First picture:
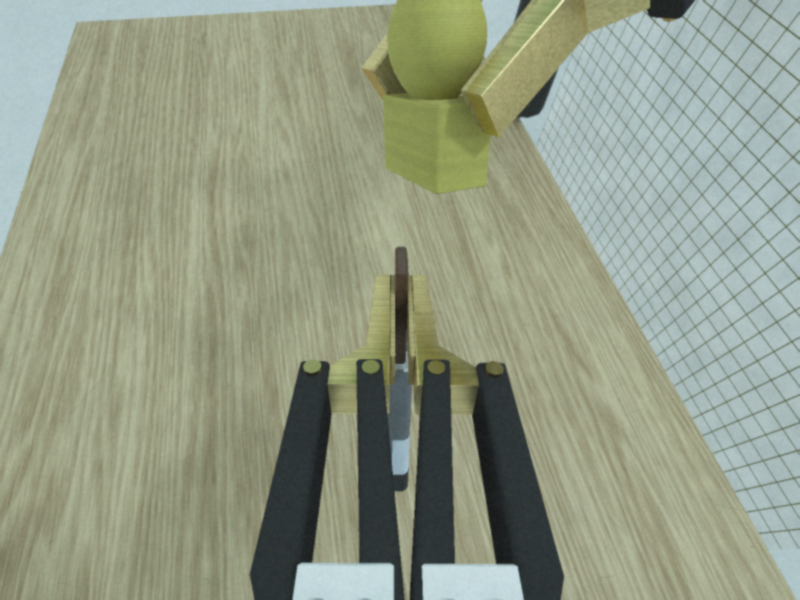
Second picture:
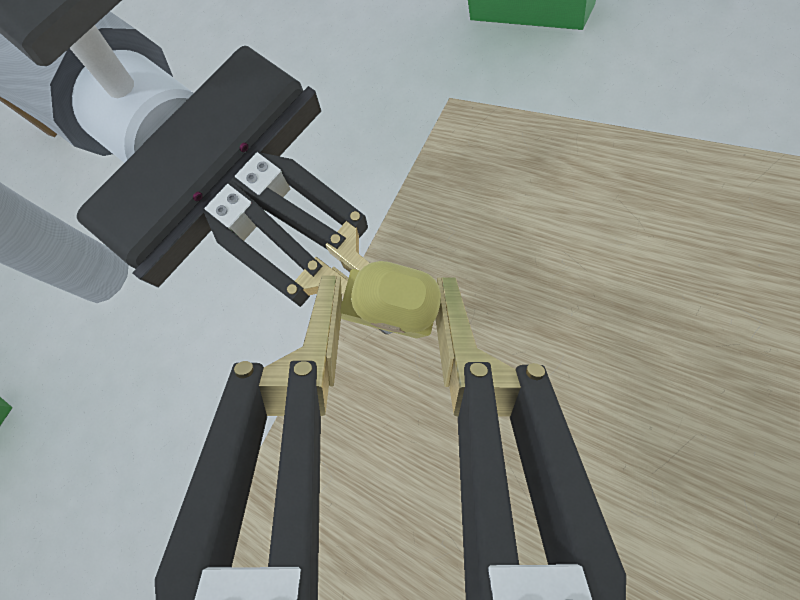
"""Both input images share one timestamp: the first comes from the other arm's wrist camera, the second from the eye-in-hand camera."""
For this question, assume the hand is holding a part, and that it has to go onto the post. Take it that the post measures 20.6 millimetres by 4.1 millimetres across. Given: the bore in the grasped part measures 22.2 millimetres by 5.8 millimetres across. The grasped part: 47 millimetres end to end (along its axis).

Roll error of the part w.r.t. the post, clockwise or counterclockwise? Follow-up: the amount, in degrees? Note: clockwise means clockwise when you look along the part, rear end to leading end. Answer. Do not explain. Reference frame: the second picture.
counterclockwise, 24.6 degrees
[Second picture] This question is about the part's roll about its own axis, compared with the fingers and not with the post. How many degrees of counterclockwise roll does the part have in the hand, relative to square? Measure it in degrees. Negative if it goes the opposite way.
-13.6
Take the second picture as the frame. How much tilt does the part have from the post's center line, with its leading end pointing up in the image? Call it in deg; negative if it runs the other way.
-1.6
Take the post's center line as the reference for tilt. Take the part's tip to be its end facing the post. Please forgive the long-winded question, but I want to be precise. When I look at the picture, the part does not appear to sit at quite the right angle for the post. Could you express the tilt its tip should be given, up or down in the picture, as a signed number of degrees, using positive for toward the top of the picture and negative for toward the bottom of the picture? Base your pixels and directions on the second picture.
+1.6°
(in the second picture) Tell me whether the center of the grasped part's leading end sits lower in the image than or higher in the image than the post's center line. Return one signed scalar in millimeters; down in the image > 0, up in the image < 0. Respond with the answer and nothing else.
4.0
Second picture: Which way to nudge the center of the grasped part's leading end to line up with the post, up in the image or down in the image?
up
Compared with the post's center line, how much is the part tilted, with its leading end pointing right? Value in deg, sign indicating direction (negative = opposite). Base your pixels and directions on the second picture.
-1.1
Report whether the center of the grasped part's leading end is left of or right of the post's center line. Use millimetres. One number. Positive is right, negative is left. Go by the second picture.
-7.8
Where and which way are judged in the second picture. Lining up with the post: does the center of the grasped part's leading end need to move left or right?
right
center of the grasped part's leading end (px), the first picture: [431, 176]
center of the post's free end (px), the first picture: [401, 257]
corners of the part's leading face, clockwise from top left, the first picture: [384, 168], [429, 162], [487, 186], [435, 194]
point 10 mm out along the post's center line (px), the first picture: [402, 228]
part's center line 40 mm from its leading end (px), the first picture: [435, 10]
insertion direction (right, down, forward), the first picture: [-0.01, 0.86, 0.51]
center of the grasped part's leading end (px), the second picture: [383, 309]
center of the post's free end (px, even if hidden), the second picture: [395, 305]
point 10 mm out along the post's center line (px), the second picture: [398, 303]
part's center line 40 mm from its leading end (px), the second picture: [399, 294]
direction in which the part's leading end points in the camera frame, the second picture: [-0.14, 0.13, 0.98]
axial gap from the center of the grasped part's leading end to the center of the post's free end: 27.3 mm
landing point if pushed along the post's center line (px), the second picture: [378, 314]
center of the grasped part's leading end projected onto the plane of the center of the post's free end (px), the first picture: [426, 262]
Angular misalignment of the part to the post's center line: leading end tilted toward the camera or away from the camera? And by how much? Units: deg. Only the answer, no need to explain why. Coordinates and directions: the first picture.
away, 0.3 degrees
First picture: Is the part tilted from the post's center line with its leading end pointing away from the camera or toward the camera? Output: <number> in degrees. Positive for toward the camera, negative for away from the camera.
-0.3
